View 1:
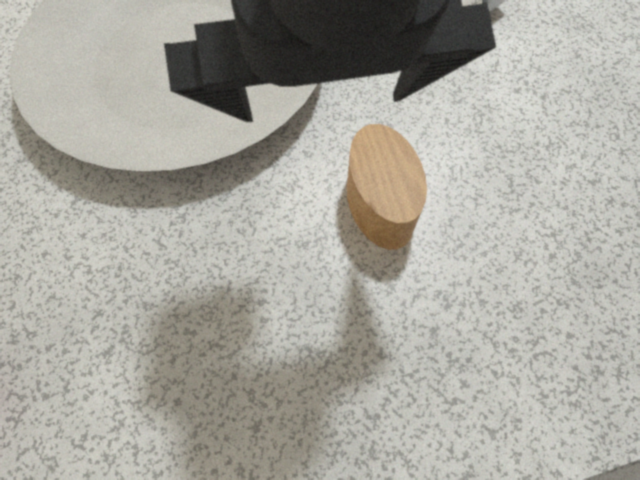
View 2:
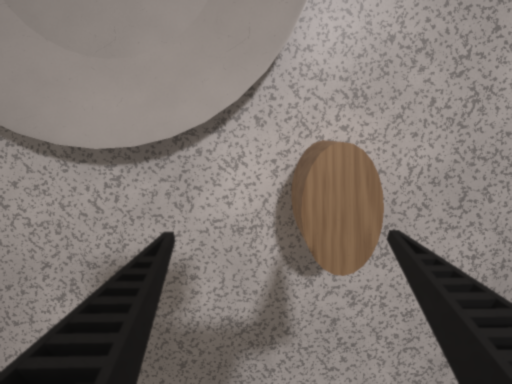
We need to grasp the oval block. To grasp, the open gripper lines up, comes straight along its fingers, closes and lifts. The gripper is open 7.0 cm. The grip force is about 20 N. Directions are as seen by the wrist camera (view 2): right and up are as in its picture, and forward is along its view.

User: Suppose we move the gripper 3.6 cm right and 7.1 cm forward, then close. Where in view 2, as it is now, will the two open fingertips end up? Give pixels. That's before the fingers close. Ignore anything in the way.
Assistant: [271, 216] and [392, 215]

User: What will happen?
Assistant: It's held firmly, and lifts cleanly.

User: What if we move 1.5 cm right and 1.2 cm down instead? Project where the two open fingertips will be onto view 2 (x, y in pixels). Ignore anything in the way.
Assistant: [219, 274] and [431, 272]

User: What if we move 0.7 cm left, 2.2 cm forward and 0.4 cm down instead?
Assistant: [173, 237] and [346, 235]
